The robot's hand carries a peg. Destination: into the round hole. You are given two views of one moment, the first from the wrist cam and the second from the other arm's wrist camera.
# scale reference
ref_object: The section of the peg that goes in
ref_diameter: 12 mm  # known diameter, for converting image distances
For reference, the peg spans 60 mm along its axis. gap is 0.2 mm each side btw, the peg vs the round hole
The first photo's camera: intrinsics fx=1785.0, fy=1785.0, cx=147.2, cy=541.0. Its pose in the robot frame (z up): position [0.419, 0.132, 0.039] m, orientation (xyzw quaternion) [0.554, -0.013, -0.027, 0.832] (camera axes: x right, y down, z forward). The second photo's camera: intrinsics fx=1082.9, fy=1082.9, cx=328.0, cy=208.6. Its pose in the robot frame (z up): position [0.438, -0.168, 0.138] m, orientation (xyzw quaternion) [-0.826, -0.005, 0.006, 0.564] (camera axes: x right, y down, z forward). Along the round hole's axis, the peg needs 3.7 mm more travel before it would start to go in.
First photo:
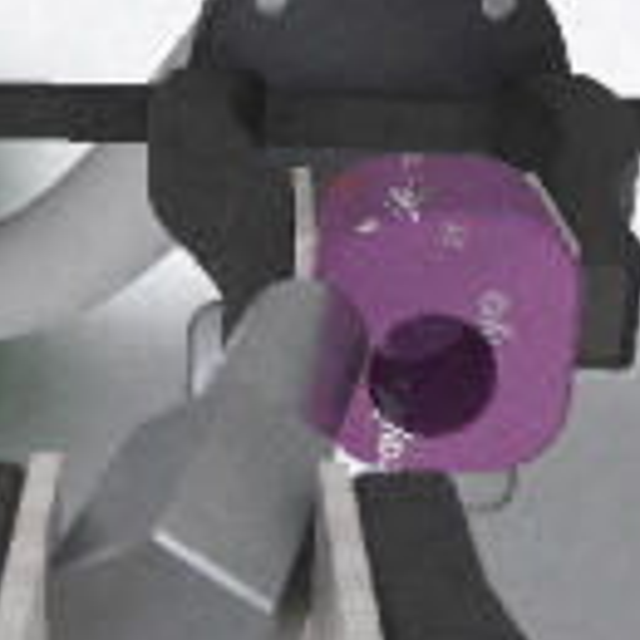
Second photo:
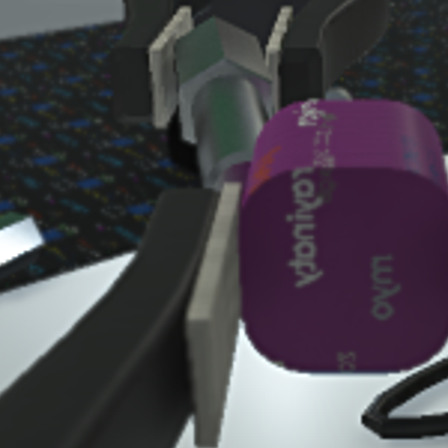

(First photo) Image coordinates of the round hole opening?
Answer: (432, 376)

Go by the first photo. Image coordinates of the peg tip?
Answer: (306, 336)

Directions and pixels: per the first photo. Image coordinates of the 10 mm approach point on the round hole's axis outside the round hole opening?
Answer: (441, 412)

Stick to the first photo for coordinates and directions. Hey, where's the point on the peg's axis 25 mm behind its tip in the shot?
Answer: (256, 440)

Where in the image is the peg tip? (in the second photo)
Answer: (248, 194)

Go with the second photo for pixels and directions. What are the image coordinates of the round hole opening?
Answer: (337, 171)

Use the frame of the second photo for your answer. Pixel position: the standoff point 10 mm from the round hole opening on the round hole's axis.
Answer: (338, 145)

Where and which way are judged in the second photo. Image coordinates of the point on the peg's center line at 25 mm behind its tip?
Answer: (232, 129)

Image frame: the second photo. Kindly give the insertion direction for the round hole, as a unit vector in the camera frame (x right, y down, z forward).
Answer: [-0.02, 0.39, -0.92]

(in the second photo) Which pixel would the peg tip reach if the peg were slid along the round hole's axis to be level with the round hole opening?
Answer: (246, 205)

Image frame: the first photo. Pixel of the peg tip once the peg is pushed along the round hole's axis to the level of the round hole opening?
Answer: (305, 324)

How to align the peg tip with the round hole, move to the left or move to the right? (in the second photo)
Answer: right

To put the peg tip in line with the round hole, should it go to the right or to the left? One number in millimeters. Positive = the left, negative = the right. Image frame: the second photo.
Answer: -11.6

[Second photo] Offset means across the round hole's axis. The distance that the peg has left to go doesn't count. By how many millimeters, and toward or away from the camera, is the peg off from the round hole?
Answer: 6.4 mm away from the camera.

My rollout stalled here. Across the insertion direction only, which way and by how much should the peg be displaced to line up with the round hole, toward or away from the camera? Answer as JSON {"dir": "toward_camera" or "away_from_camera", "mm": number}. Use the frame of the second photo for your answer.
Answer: {"dir": "toward_camera", "mm": 6.4}

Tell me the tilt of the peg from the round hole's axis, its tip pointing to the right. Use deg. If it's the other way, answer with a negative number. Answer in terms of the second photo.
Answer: +11
